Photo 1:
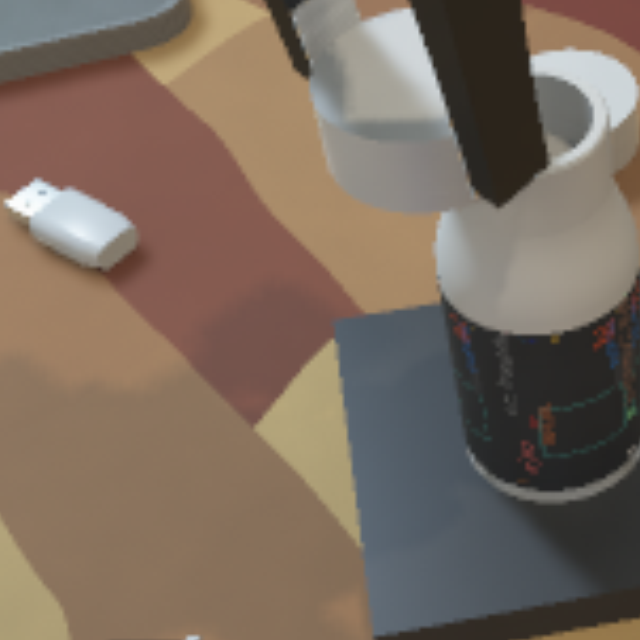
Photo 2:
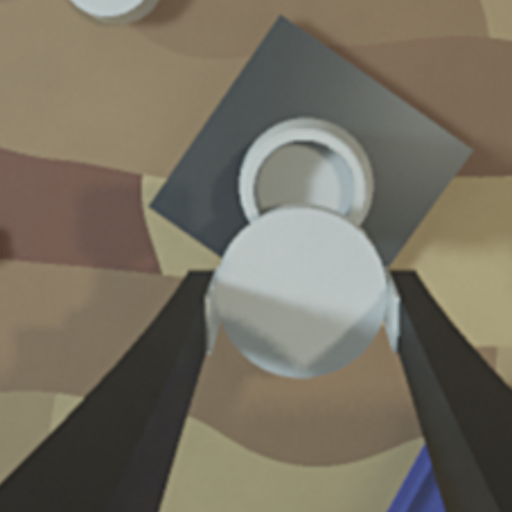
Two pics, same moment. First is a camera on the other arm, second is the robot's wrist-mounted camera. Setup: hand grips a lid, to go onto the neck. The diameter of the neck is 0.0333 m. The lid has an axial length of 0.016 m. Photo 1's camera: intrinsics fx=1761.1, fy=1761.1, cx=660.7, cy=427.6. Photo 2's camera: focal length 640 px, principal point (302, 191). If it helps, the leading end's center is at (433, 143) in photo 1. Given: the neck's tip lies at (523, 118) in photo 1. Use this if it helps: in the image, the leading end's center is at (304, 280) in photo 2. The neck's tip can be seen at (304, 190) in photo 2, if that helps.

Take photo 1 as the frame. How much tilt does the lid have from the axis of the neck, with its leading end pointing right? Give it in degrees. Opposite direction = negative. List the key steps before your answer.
Leading end at (433, 143)
10 mm back along its center line: (425, 99)
If it were straight, that would be at (426, 100)
The difference has a component of 1.0 px left
At about 5.62 px/mm, that's 1.0 / 5.62 = 0.2 mm
Its rear end leans asin(0.2 / 10) = 1° that way, so its leading end points right
=> 1

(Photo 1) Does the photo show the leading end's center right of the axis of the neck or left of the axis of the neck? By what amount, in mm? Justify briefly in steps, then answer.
Leading end at (433, 143), neck at (523, 118)
Gap along the axis ≈ 8.0 mm
Pushed straight on, it lands at (438, 176)
Its miss has a component of 91.4 px left
Scale that way ≈ 5.29 px/mm
Offset = 91.4 / 5.29 = 17.3 mm
=> left, 17.3 mm

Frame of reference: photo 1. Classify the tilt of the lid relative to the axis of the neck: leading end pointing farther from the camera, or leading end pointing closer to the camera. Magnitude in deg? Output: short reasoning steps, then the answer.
If it were straight, the lid would be seen about 50° from end-on
It's seen about 52° from end-on
Its rear end leans 52 - 50 = 2° farther from the camera, so its leading end points closer to the camera
=> closer, 2 degrees

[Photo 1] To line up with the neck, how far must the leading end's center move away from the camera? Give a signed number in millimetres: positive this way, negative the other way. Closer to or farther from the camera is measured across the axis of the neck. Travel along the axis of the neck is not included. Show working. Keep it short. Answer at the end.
Leading end at (433, 143), neck at (523, 118)
Gap along the axis ≈ 8.0 mm
Pushed straight on, it lands at (438, 176)
Its miss has a component of 48.3 px closer to the camera
Scale that way ≈ 3.45 px/mm
Offset = 48.3 / 3.45 = 14.0 mm
=> 14.0
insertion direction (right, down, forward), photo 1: [0.02, 0.65, 0.76]
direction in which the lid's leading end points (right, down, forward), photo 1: [0.05, 0.66, 0.75]
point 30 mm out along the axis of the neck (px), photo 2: (301, 198)
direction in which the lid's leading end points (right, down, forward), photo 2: [0.05, -0.05, 1.00]
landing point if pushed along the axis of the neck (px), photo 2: (304, 274)
